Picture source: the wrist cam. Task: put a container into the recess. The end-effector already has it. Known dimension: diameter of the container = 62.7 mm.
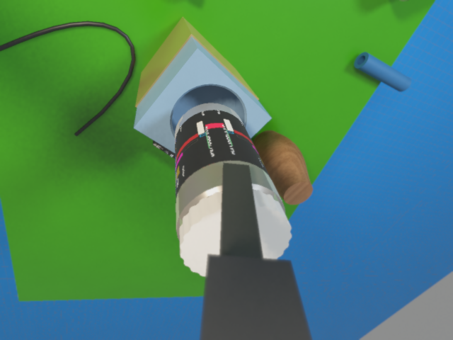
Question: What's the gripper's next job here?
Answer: Swing the container's rear end 2.1° away from the camera, pivoting on its leading end. Then guide it straight in.
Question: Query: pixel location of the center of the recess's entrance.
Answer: x=209, y=122
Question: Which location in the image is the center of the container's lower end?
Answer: x=210, y=135
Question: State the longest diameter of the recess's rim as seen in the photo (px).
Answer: 74 px
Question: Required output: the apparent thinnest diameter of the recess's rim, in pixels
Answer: 66 px
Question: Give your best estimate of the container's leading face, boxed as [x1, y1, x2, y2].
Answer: [177, 104, 241, 162]
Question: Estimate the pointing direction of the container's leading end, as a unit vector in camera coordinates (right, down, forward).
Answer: [-0.17, -0.58, 0.80]
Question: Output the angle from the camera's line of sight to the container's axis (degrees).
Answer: 28.9°
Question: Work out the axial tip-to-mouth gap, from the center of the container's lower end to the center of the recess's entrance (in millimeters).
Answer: 24 mm
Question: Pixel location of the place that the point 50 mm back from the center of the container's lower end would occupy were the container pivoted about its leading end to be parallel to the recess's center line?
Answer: x=220, y=168
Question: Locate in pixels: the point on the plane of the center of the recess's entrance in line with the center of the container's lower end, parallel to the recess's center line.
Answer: x=206, y=123
